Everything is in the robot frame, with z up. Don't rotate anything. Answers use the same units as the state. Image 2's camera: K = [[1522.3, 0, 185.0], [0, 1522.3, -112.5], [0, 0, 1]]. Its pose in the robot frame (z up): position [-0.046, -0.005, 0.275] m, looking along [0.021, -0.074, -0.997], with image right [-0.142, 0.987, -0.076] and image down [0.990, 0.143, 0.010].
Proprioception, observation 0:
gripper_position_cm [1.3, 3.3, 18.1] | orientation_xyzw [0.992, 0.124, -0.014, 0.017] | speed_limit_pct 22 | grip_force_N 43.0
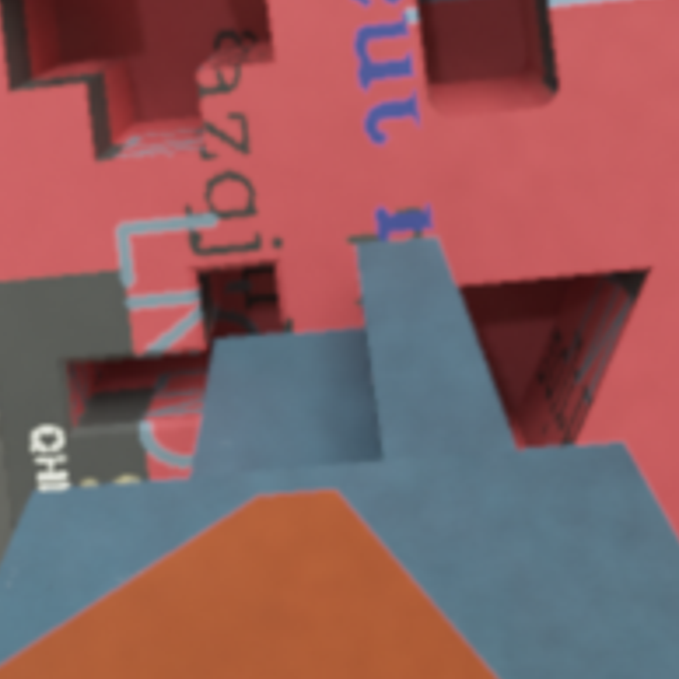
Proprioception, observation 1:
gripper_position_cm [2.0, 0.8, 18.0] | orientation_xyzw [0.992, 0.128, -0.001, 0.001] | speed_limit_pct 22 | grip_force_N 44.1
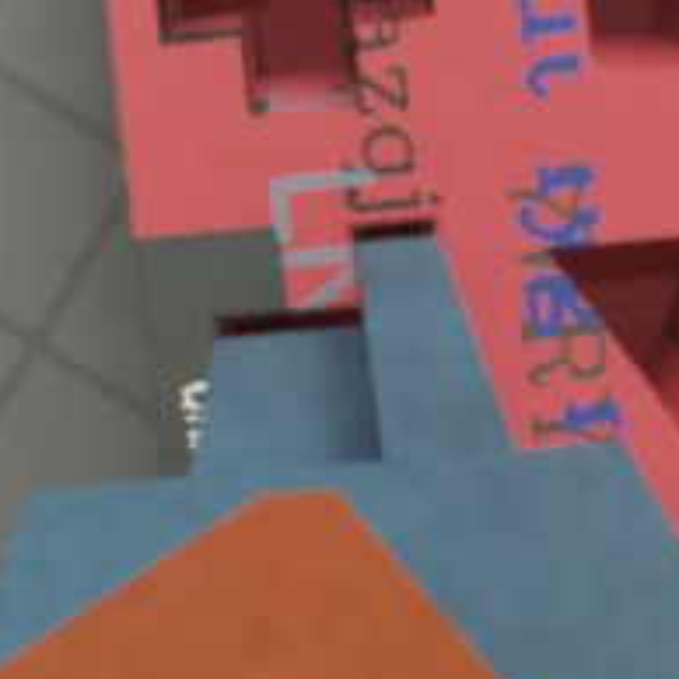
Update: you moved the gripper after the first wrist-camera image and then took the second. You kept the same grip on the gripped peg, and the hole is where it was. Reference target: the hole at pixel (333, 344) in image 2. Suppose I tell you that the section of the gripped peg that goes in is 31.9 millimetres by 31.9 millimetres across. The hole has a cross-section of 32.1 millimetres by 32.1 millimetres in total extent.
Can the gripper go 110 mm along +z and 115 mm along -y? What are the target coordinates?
[2.0, -10.7, 29.0]

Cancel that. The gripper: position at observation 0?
[1.3, 3.3, 18.1]

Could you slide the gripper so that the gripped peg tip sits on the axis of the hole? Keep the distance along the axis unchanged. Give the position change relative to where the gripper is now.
[0.0, 0.0, 0.0]
